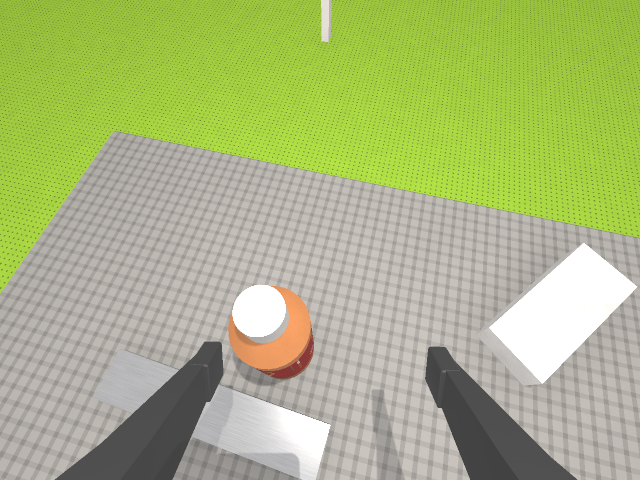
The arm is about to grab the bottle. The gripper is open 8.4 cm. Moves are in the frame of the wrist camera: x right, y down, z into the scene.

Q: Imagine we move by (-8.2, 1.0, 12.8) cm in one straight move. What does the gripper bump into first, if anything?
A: The bottle
